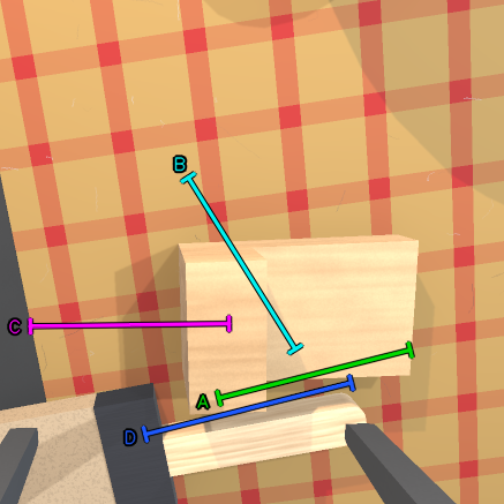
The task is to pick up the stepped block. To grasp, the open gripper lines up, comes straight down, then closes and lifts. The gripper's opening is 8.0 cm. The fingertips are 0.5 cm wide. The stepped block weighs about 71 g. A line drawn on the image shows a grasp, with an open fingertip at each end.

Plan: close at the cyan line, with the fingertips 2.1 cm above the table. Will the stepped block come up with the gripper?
No.
